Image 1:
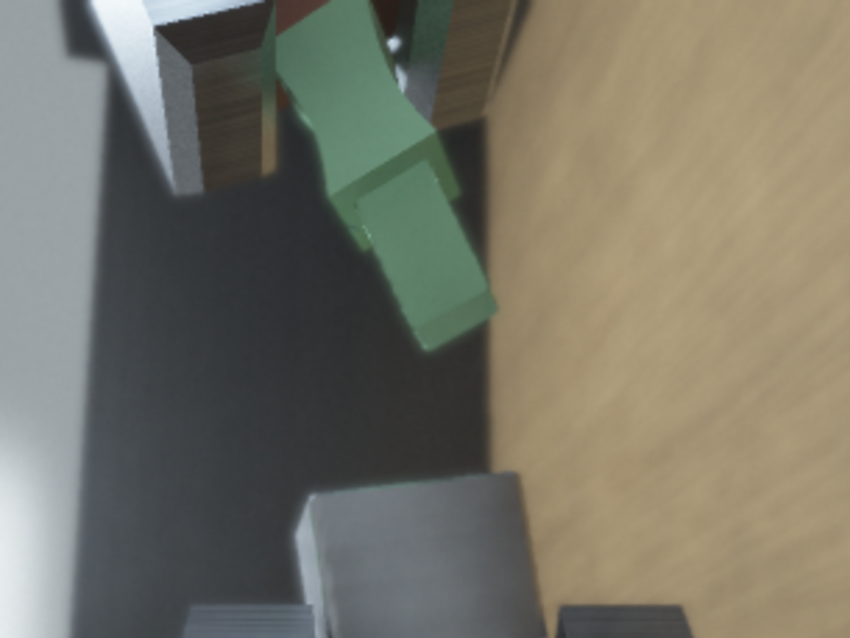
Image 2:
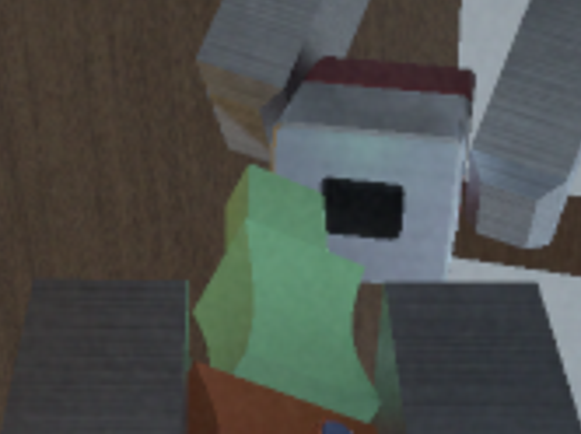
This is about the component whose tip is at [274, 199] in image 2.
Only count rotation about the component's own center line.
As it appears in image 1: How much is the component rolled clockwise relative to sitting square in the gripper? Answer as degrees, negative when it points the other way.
-24.7
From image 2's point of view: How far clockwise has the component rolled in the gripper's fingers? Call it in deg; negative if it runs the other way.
24.7
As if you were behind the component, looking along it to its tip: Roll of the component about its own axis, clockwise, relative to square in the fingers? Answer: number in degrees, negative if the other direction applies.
24.7
